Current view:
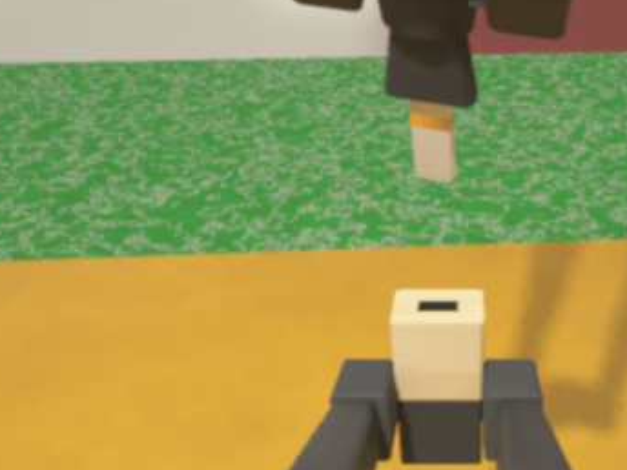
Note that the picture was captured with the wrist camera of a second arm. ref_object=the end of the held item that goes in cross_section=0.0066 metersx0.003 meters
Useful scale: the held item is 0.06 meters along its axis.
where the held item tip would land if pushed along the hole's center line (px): (439, 300)
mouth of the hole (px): (438, 306)
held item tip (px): (435, 174)
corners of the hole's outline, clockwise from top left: (419, 301), (457, 301), (457, 310), (418, 310)

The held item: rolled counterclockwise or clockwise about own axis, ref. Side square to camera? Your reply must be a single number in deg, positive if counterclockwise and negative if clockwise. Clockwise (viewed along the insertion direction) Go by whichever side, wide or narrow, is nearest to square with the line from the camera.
-16.7
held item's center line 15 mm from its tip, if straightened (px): (433, 84)
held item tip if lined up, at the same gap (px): (434, 178)

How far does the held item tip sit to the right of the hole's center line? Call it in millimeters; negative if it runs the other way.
0.2

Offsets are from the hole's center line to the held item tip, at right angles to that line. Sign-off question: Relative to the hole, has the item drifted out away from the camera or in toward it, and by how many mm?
Out away from the camera, 2.5 mm

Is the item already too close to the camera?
No

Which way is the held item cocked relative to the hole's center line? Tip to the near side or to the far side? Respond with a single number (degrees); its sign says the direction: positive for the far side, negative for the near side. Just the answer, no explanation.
24.6

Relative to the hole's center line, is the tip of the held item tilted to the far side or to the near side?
far side

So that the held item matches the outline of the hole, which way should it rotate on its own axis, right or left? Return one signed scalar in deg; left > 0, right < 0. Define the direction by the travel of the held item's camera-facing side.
-13.2
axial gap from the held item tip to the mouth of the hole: 25.2 mm
